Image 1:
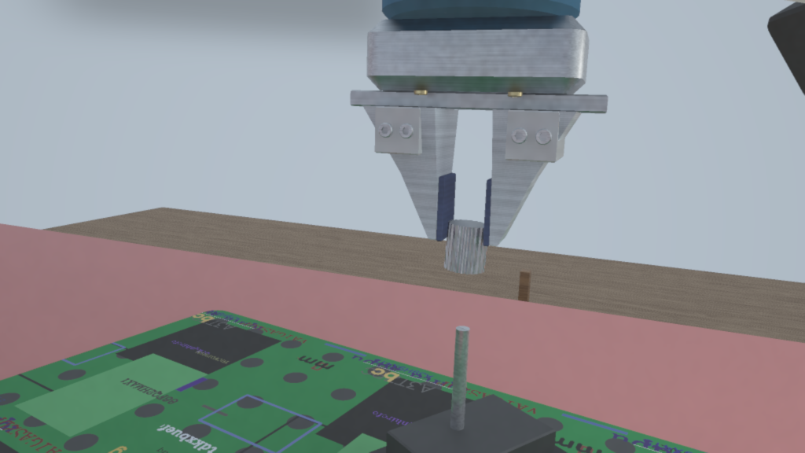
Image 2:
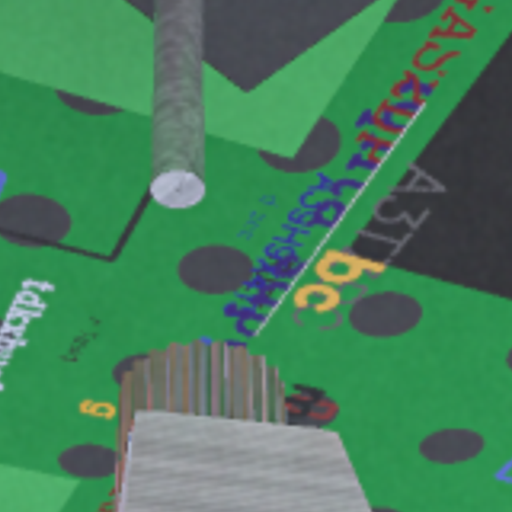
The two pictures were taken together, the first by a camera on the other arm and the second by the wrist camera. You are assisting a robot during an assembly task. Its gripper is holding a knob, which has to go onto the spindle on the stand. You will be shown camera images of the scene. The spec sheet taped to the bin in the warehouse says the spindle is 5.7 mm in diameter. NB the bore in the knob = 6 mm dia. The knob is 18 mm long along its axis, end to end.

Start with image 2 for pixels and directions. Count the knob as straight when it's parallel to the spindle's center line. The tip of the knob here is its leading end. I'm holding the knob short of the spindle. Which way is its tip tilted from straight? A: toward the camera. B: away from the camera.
B
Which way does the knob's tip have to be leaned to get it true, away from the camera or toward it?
Toward
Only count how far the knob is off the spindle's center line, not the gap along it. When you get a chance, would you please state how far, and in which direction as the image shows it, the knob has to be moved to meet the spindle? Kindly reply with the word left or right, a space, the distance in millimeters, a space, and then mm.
left 2 mm
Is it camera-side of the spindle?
No.
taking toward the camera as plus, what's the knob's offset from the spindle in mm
-1 mm
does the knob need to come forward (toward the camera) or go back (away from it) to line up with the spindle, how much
forward, 1 mm
